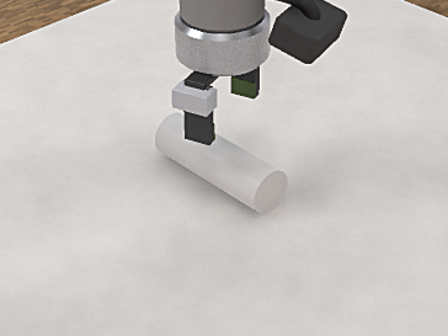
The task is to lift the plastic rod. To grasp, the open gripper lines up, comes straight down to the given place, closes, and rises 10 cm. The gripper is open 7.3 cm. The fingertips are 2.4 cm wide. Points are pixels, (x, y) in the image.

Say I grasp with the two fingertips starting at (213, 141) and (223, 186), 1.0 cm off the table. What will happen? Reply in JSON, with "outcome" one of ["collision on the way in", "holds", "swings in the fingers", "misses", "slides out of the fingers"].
{"outcome": "collision on the way in"}
